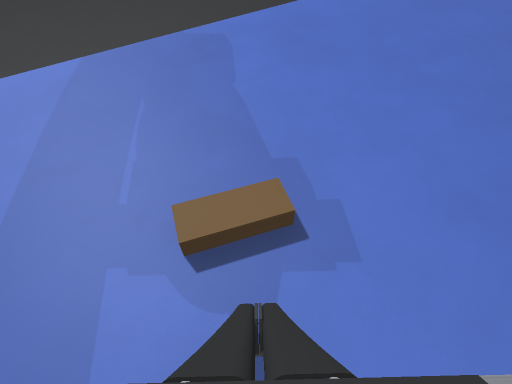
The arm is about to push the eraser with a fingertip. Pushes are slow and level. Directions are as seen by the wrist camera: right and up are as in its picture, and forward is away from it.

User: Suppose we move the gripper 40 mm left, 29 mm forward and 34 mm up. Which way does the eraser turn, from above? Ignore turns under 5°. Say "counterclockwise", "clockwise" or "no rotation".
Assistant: clockwise

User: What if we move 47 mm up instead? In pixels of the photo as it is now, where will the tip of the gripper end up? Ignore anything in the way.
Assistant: [258, 207]

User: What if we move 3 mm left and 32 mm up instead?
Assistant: [250, 244]
